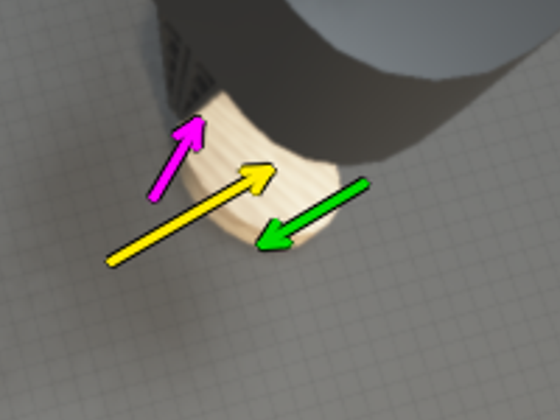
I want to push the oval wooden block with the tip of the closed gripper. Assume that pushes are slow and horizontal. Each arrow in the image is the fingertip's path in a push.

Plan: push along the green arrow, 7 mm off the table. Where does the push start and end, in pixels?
From (364, 183) to (262, 244)

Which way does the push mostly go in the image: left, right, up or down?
left

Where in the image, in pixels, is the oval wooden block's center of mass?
(253, 168)

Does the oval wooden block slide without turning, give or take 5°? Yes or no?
No
